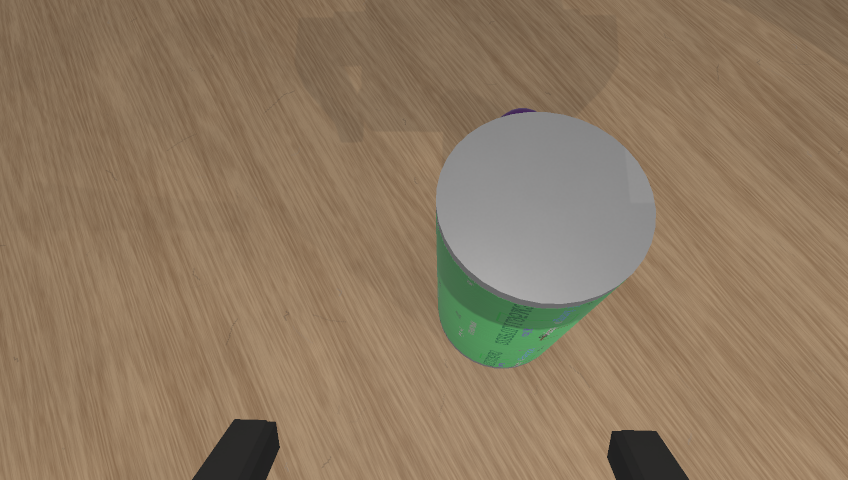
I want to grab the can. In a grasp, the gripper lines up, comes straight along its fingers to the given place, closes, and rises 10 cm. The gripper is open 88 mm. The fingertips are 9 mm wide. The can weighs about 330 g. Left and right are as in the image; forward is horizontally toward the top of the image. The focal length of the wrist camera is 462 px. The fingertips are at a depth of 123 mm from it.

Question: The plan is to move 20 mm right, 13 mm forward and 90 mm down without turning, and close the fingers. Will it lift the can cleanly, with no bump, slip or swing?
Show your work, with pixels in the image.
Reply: Open fingertips: [388, 405] and [583, 411]
Their height above the table: 23 mm
Way in: clear.
Between the pads: nothing. They close 26 mm short of it.
Answer: No.
